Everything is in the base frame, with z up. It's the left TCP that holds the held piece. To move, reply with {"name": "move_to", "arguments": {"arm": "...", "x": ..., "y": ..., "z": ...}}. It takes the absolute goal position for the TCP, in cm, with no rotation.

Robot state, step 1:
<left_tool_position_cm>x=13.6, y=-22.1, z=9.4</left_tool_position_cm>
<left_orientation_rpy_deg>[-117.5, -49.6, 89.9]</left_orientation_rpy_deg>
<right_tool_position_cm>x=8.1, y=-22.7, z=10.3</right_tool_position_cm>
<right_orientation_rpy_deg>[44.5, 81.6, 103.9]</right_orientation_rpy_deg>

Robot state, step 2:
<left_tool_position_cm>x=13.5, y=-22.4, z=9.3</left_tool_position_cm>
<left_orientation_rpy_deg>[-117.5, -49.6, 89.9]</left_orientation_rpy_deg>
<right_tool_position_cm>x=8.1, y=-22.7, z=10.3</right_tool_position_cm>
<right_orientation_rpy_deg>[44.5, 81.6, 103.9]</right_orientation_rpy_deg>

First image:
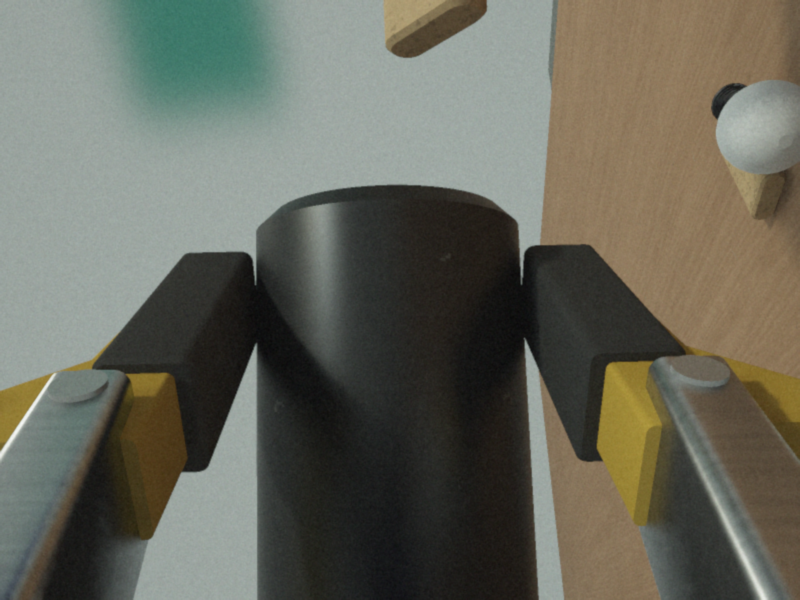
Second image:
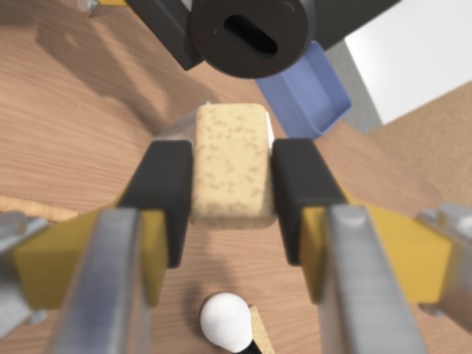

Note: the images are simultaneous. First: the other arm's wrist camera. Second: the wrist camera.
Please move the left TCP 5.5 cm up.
{"name": "move_to", "arguments": {"arm": "left", "x": 13.5, "y": -22.4, "z": 14.8}}
